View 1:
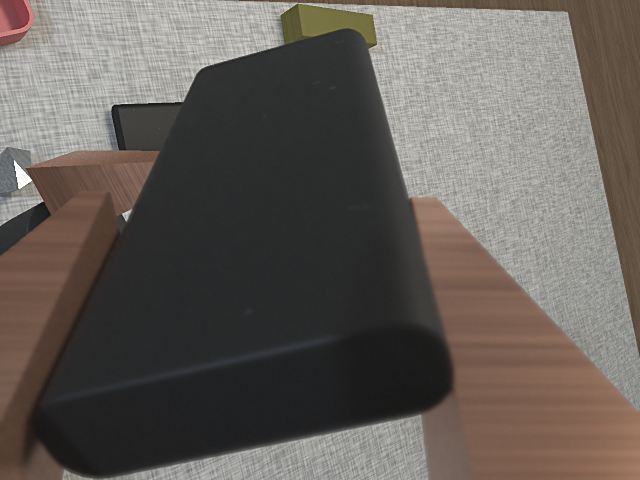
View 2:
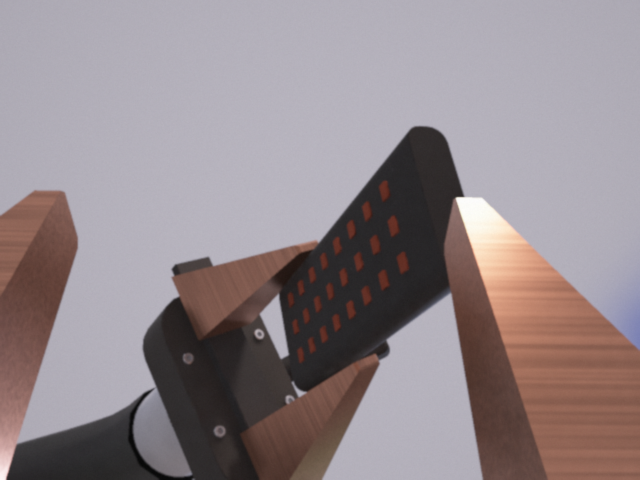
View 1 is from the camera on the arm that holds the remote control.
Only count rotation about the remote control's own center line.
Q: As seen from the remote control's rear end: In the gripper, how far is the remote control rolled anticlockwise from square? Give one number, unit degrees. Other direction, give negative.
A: 17

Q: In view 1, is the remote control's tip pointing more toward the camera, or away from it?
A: away

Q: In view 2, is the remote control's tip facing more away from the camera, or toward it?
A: toward
